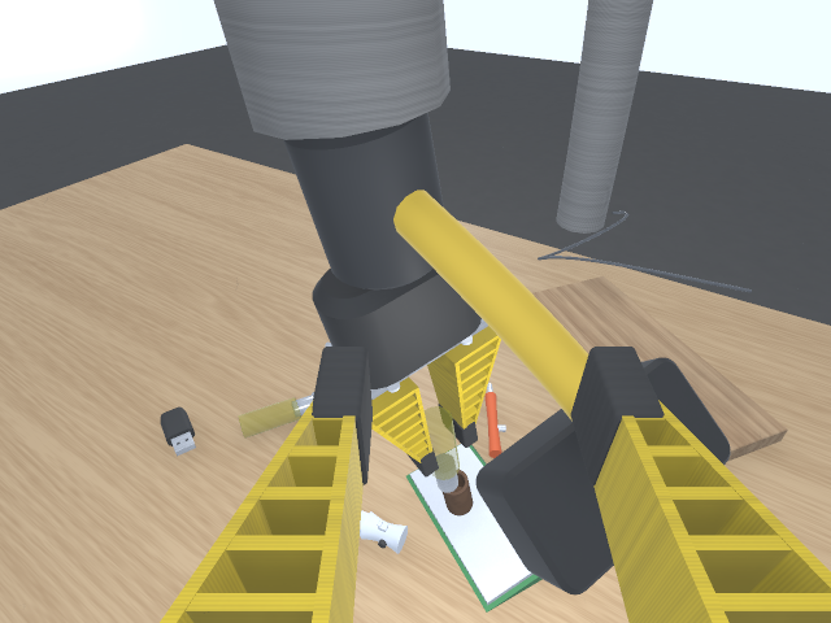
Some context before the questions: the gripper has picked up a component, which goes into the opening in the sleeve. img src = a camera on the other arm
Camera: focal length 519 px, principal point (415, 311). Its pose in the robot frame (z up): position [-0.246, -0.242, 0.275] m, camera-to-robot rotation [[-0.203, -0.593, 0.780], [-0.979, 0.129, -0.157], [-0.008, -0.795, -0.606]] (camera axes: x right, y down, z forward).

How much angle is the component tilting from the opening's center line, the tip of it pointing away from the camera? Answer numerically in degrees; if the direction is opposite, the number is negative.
-1.0
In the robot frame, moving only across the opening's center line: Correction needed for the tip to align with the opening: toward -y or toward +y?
-y
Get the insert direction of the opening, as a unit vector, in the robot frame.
[0.05, -0.19, -0.98]
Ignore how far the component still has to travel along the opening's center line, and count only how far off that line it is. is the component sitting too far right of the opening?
no
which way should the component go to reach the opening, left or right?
right
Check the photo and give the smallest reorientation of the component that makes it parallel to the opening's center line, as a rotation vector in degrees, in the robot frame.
[-2, -1, 0]
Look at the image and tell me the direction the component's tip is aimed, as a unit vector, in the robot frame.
[0.04, -0.15, -0.99]
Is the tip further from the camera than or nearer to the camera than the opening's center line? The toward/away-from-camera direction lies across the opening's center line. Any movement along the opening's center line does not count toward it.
nearer
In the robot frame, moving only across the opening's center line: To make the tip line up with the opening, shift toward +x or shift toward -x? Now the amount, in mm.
5 mm +x
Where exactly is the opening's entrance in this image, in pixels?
(454, 481)
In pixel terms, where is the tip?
(447, 483)
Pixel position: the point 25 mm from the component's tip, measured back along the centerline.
(442, 456)
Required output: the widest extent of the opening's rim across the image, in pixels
21
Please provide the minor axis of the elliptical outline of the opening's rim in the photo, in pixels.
19
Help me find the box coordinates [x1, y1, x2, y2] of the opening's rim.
[443, 471, 464, 491]
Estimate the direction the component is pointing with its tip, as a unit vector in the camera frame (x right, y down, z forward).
[0.14, 0.74, 0.65]
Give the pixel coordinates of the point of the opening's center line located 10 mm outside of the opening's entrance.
(451, 471)
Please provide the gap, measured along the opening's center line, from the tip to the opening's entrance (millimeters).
8
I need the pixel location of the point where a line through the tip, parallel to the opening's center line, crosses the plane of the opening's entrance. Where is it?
(450, 491)
